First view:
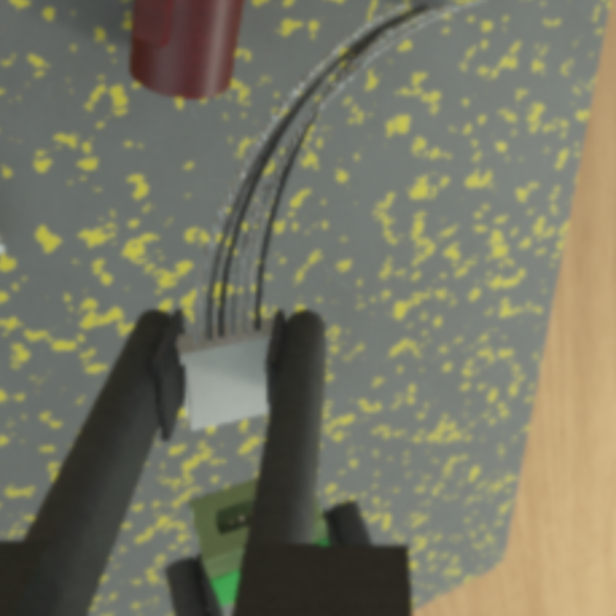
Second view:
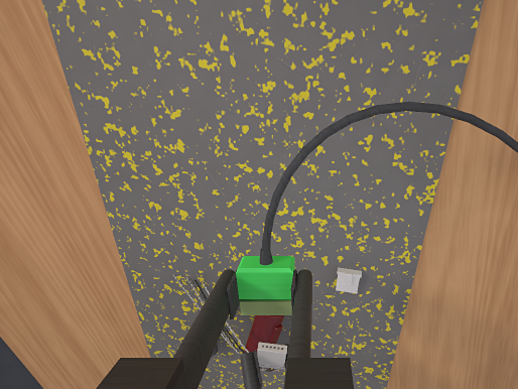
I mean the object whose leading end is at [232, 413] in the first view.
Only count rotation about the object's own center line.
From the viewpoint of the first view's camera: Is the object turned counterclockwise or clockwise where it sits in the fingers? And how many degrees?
Counterclockwise, 21°
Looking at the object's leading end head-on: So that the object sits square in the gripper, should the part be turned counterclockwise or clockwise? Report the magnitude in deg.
Counterclockwise, 21°
